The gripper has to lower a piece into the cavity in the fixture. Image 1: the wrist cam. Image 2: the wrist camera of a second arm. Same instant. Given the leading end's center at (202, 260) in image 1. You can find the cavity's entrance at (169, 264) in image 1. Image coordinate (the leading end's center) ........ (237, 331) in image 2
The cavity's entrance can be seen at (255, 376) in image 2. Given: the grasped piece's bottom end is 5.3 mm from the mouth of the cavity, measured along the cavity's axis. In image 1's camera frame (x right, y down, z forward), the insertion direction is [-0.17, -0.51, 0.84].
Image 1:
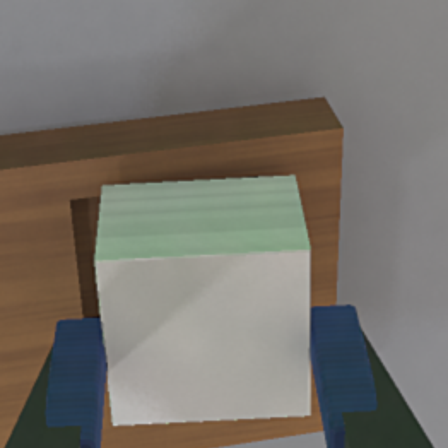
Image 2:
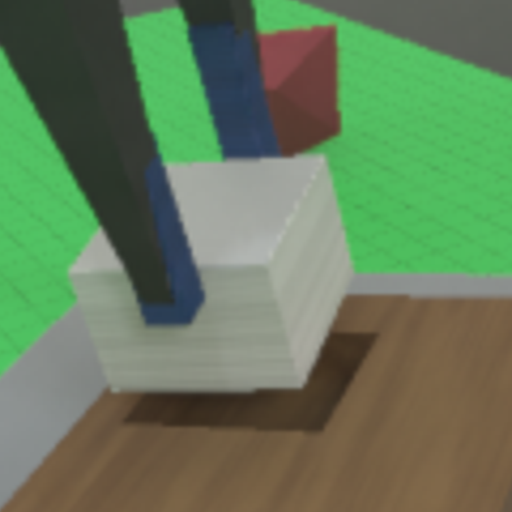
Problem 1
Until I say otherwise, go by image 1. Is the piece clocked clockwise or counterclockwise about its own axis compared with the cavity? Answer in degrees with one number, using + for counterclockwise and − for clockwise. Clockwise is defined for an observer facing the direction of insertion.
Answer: 0

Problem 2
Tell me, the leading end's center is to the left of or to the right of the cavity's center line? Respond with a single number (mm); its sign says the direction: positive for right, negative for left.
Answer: 5.5

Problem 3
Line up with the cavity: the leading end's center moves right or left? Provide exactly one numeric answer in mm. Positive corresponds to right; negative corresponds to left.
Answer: -5.5

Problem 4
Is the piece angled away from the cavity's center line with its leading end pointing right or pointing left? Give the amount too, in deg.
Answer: right, 8°

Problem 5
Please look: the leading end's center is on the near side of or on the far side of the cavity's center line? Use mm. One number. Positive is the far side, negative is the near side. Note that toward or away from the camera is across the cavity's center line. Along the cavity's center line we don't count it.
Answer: -3.0

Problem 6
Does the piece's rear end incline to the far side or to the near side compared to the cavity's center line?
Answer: near side
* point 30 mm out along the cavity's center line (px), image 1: (201, 383)
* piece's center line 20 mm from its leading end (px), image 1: (206, 334)
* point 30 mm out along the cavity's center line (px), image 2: (226, 195)
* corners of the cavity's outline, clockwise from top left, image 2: (198, 328), (380, 333), (321, 432), (120, 423)
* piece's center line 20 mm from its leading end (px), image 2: (203, 222)
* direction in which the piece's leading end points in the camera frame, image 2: [0.19, 0.82, 0.55]
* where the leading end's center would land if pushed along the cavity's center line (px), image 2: (242, 361)
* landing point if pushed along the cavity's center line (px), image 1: (197, 242)

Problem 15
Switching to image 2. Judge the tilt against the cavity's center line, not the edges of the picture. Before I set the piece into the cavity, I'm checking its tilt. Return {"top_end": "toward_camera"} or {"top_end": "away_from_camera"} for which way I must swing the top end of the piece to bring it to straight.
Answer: {"top_end": "away_from_camera"}

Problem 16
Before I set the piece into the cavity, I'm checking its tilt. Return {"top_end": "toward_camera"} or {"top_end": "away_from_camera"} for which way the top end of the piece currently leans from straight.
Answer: {"top_end": "toward_camera"}
